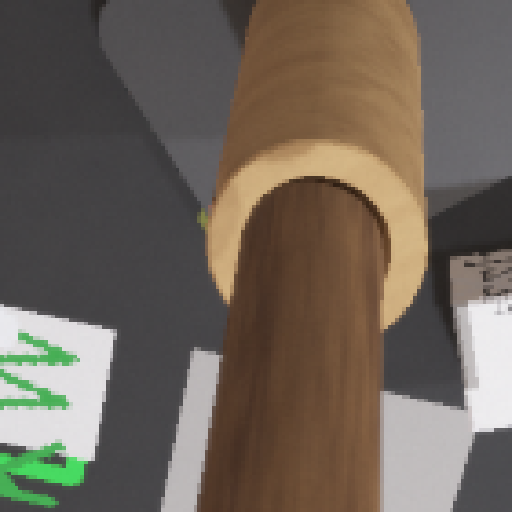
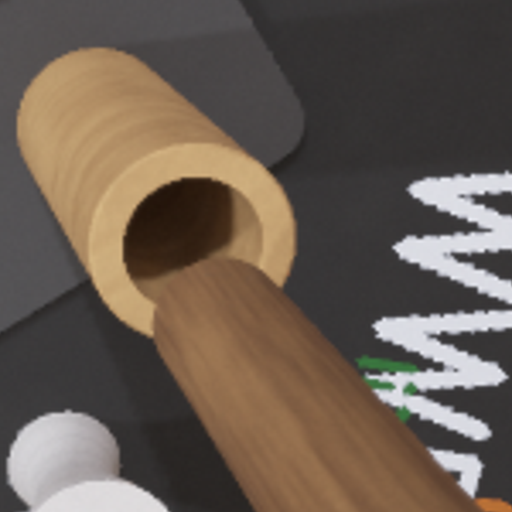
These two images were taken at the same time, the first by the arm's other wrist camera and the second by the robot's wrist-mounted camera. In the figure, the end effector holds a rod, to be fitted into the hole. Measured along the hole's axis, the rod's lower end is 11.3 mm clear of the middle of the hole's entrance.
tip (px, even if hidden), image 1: (312, 243)
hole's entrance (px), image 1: (316, 248)
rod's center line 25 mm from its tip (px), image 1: (303, 347)
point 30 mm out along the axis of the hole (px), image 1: (307, 368)
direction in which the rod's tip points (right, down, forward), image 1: [-0.03, -0.58, 0.82]
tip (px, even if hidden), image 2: (214, 316)
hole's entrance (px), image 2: (192, 245)
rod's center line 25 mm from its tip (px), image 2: (271, 391)
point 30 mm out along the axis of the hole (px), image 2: (255, 321)
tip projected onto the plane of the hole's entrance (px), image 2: (193, 287)
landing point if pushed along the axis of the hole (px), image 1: (315, 203)

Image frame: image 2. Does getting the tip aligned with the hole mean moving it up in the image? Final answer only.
yes

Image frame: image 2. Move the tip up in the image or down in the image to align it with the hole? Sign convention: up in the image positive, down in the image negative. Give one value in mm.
5.0
